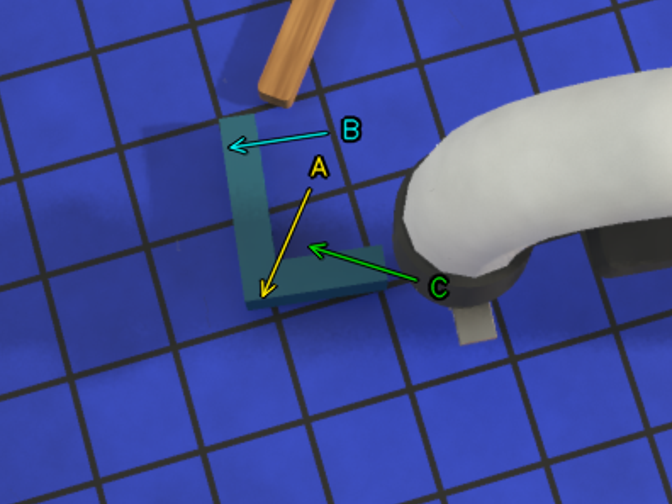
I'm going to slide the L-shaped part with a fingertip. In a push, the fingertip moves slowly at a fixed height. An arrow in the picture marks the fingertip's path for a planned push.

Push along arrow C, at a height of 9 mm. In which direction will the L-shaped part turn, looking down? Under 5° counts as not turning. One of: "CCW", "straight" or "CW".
straight
